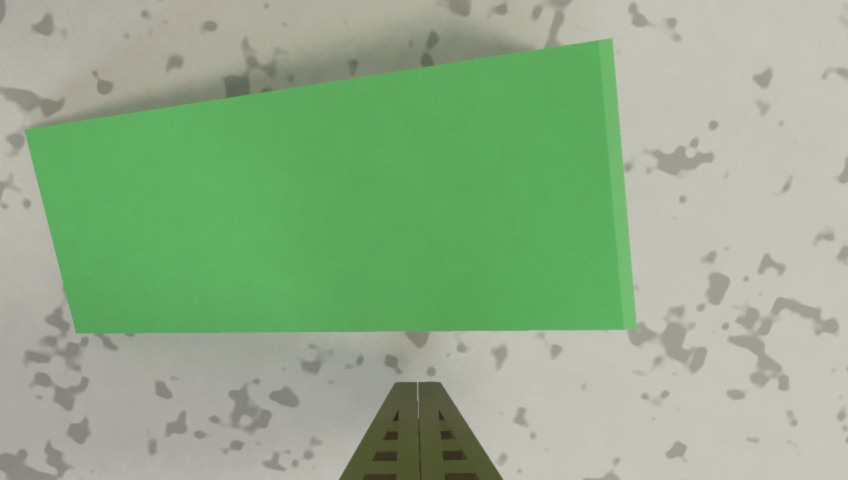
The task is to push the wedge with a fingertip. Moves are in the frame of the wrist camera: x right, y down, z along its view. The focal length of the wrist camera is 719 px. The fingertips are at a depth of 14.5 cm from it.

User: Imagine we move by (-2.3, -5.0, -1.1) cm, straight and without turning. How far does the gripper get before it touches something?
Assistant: About 1.6 cm
